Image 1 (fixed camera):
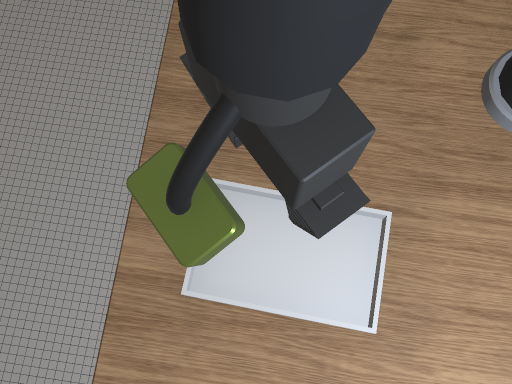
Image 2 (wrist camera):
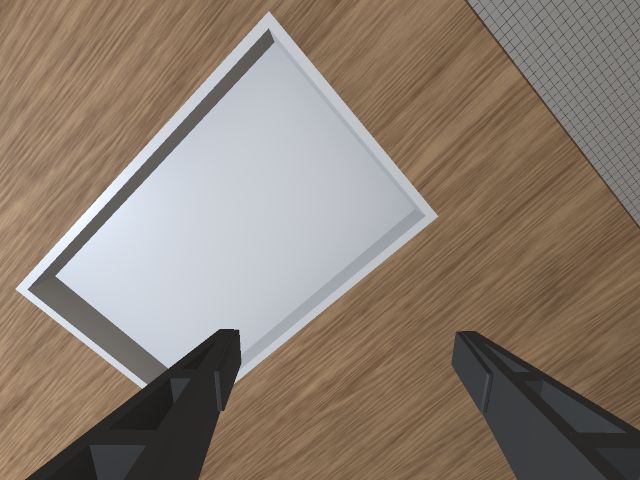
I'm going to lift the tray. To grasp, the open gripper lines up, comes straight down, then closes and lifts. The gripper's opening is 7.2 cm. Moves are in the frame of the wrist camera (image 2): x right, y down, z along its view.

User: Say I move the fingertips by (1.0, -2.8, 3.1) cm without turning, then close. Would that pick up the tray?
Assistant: No.
